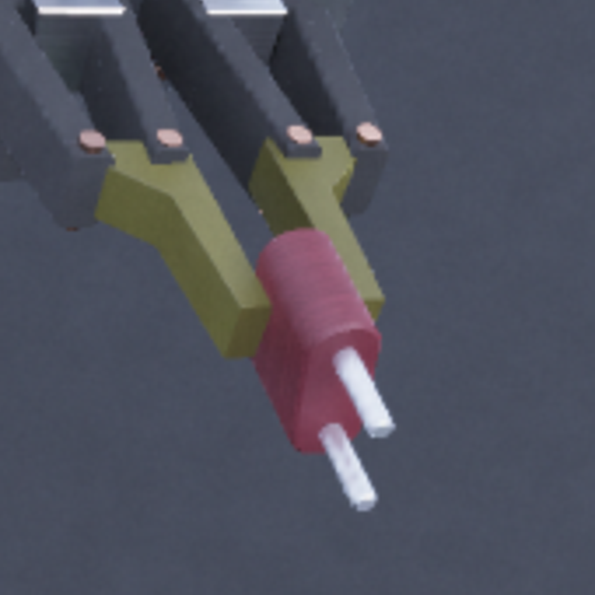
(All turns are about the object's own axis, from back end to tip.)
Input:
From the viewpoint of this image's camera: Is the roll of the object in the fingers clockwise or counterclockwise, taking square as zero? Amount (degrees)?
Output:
Counterclockwise, 10 degrees
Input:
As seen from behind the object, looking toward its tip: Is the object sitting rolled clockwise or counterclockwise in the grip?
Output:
Clockwise
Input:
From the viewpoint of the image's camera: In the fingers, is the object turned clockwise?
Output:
No
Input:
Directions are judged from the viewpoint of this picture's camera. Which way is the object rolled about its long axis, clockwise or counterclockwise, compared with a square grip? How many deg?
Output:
Counterclockwise, 10 degrees
